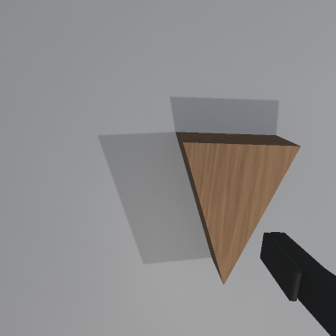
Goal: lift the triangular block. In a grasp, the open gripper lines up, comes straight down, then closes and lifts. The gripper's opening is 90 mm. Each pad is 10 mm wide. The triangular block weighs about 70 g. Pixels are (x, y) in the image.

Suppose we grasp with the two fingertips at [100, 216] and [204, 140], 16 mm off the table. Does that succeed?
No
